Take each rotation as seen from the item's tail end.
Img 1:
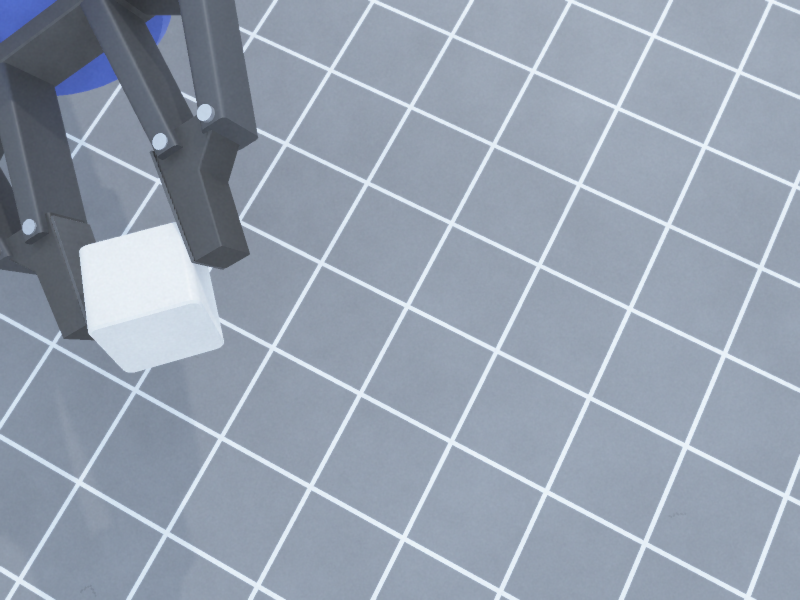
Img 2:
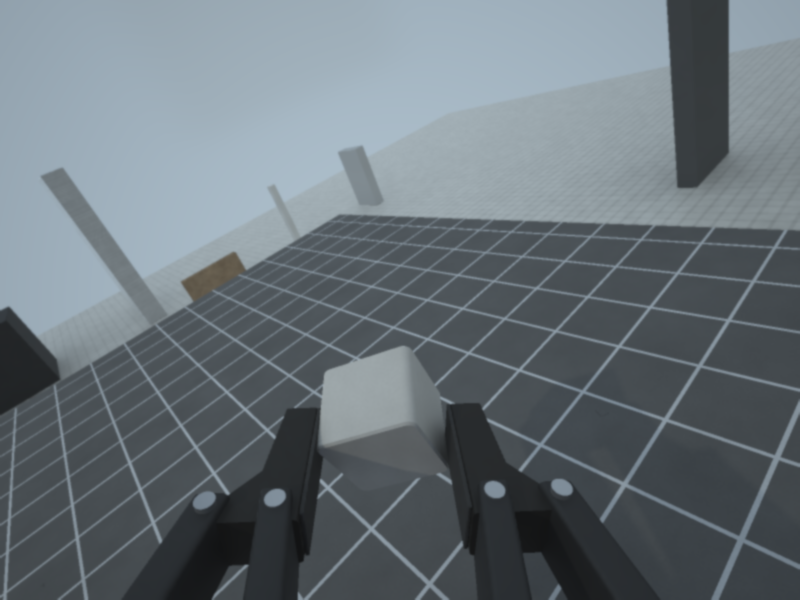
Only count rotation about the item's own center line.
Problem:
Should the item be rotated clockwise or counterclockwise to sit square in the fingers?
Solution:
clockwise
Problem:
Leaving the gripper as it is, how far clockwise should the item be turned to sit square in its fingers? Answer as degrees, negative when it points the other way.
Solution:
24.5
